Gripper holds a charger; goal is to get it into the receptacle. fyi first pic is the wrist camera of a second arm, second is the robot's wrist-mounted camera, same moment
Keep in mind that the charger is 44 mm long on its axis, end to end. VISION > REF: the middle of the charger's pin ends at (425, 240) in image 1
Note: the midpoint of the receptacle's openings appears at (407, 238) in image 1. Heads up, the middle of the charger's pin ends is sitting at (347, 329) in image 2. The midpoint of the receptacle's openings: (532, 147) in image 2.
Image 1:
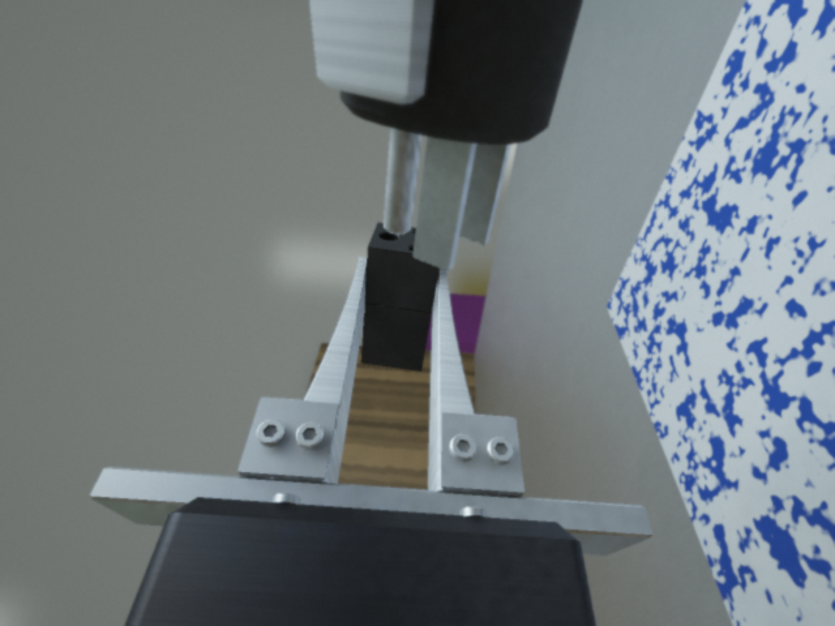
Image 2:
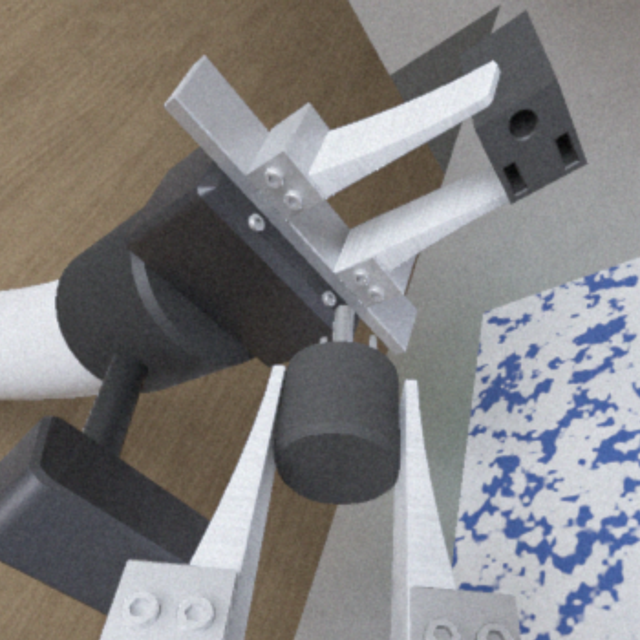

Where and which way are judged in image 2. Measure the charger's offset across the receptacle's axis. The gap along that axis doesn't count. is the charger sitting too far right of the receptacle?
no
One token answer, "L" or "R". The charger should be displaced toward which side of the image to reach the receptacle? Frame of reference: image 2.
R
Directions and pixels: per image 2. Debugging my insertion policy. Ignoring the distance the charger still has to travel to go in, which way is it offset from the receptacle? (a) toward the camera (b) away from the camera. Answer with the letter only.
b
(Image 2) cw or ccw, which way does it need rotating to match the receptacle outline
ccw
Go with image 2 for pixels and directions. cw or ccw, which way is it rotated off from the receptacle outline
cw
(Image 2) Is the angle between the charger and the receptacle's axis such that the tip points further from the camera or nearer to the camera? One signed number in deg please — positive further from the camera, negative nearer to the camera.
0
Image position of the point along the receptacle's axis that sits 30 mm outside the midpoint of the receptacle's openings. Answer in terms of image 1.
(419, 136)
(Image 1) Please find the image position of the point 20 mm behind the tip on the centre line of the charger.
(444, 109)
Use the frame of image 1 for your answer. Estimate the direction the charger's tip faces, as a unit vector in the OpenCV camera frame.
[-0.12, 0.82, 0.56]
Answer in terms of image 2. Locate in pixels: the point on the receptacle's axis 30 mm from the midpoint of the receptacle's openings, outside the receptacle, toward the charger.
(555, 218)
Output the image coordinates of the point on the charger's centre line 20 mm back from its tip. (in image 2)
(343, 387)
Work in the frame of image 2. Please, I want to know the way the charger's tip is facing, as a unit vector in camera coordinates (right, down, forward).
[0.03, -0.79, 0.62]
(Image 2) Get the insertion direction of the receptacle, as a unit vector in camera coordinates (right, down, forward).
[0.02, -0.79, 0.62]
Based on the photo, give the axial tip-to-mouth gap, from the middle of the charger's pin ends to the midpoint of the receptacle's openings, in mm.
25
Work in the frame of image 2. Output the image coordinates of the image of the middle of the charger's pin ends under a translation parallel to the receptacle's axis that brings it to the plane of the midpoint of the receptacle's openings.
(351, 271)
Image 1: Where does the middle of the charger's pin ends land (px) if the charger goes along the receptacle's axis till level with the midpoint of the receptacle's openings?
(409, 353)
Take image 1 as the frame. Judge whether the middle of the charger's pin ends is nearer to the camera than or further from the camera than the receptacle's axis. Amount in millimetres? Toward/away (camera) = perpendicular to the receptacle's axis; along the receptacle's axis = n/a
55 mm nearer
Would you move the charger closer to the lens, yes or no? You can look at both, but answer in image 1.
No
